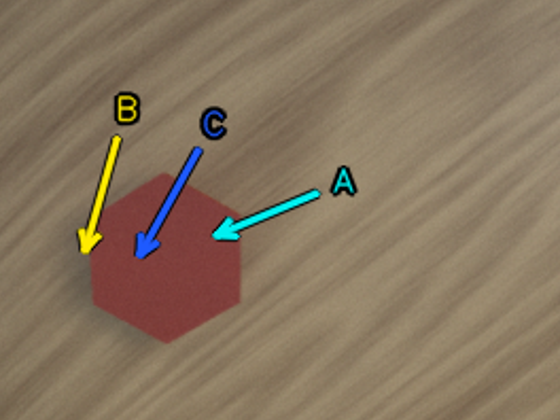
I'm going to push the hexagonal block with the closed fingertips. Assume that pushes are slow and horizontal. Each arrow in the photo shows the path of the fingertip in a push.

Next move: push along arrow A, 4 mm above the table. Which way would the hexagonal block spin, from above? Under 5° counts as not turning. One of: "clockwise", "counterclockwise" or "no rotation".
no rotation
